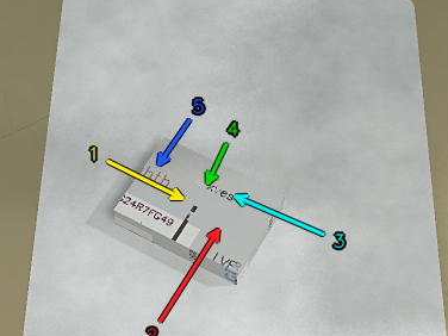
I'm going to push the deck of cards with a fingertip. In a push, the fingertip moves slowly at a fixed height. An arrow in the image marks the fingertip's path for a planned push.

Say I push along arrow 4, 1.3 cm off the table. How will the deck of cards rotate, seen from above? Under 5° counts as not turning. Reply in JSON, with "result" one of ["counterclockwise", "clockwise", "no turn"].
{"result": "no turn"}
